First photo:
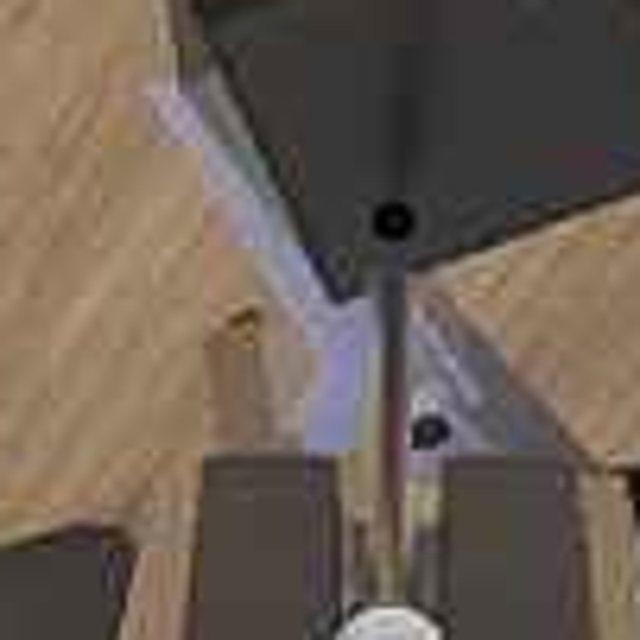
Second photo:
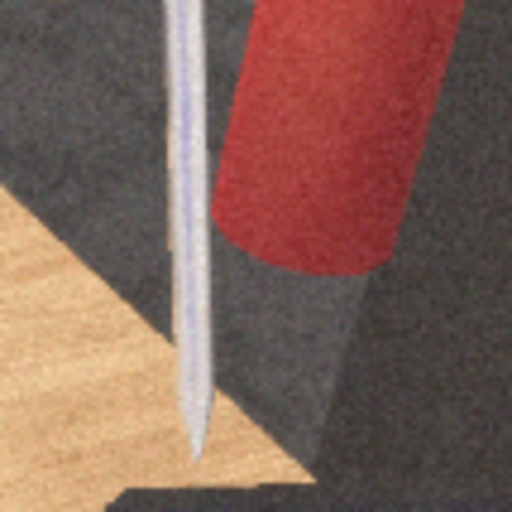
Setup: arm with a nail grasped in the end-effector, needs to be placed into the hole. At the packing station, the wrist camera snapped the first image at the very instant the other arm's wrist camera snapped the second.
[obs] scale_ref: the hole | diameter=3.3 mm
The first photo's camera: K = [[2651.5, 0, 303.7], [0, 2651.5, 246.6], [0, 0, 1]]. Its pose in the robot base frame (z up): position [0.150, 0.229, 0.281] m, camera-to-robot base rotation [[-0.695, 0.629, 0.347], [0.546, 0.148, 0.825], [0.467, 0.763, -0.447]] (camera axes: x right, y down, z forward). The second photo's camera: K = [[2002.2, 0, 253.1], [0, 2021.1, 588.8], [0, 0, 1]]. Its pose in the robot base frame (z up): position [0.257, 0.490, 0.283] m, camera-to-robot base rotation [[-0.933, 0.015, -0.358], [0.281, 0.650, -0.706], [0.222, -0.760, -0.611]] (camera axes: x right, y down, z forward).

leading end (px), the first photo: (391, 252)
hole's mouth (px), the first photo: (393, 221)
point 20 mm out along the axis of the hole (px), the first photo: (393, 364)
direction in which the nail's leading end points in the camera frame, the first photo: [0.03, -0.46, 0.89]
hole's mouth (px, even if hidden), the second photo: (207, 490)
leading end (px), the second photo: (196, 461)
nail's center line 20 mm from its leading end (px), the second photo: (188, 176)
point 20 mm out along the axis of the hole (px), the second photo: (199, 207)
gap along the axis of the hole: 2 mm
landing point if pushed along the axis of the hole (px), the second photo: (197, 489)
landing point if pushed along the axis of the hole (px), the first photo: (391, 240)

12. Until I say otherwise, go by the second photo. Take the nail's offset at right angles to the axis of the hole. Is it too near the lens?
Yes

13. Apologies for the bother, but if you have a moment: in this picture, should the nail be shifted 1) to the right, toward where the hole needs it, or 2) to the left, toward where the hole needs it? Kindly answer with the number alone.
1

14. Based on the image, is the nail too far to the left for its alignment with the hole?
Yes
